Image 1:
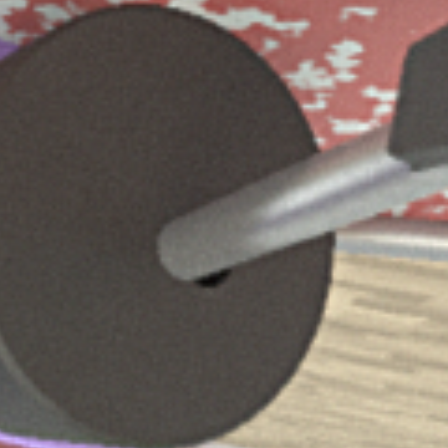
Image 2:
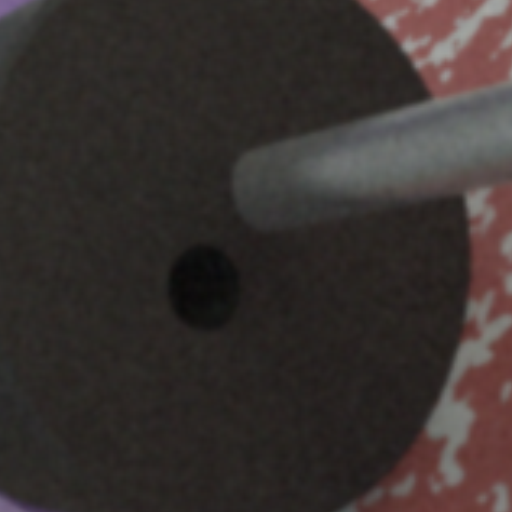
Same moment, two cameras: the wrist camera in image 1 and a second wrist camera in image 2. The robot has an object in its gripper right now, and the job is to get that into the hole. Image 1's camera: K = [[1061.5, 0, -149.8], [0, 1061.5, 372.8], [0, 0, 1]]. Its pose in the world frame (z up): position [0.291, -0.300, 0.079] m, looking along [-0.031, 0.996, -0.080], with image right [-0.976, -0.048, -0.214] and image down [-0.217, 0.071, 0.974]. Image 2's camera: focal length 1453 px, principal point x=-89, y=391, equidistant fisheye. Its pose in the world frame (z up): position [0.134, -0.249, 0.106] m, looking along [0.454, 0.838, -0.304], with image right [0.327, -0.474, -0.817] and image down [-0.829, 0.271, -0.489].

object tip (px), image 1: x=185, y=249
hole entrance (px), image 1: x=208, y=257
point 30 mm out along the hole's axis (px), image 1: x=350, y=235
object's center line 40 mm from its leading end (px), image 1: x=374, y=172
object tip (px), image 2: x=264, y=190
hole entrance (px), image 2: x=204, y=288
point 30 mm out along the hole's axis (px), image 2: x=362, y=269
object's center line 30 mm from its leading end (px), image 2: x=464, y=143
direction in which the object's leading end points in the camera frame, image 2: [-0.47, 0.05, 0.88]
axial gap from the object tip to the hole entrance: 8 mm
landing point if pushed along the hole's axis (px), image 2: x=225, y=198
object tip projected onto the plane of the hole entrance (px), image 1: x=152, y=254

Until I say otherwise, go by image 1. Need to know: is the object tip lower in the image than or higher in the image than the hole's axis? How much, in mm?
higher, 2 mm

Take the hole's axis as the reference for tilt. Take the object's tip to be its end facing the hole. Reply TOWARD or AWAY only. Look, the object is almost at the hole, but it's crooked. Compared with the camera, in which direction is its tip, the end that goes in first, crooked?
AWAY

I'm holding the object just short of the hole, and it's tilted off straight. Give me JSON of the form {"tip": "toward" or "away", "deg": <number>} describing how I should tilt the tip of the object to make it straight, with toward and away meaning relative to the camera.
{"tip": "toward", "deg": 4}

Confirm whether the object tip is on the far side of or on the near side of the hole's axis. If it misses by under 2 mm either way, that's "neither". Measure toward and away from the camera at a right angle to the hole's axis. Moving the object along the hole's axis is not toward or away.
near side

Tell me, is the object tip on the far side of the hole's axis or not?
no
